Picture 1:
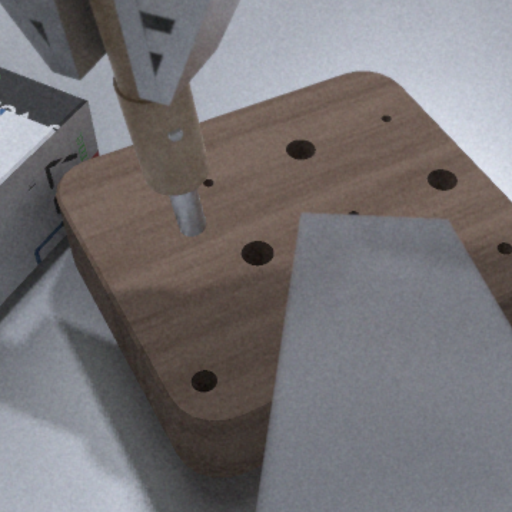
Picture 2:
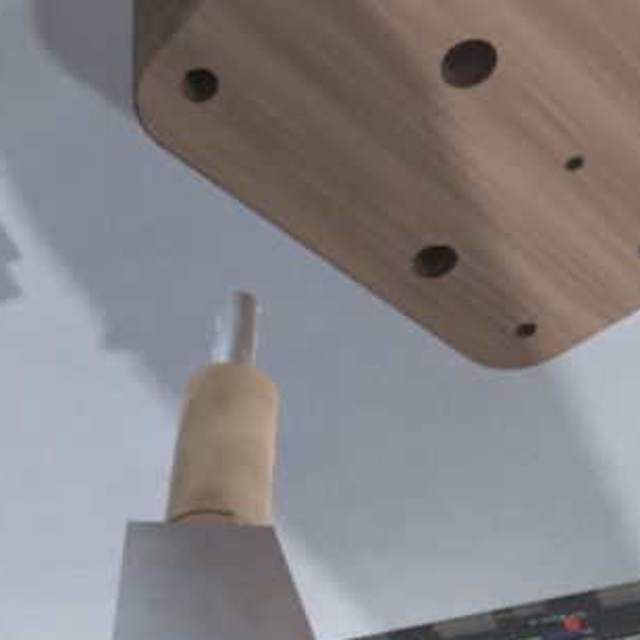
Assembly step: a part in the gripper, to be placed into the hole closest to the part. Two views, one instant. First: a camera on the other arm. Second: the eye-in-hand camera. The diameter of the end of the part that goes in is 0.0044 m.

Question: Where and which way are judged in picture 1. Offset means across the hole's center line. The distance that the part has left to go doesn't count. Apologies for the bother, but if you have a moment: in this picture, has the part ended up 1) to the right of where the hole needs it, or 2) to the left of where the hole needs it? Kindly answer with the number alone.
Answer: 1
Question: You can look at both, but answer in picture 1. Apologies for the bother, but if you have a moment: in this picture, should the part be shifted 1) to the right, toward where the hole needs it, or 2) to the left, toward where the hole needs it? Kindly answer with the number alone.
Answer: 2
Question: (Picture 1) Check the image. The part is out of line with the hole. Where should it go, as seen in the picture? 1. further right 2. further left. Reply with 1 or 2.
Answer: 2
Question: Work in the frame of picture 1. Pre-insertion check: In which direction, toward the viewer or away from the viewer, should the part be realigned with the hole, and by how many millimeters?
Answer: Toward the viewer, 3.4 mm
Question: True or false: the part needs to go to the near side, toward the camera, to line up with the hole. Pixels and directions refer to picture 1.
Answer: True
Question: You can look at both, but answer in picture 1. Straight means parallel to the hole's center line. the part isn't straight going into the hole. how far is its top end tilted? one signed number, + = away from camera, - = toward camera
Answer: -4°
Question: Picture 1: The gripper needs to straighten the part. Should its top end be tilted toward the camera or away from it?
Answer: away
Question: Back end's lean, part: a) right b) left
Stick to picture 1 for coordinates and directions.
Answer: b
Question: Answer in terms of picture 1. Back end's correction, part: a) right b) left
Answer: a
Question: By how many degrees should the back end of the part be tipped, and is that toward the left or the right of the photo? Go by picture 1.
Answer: 6°, toward the right.
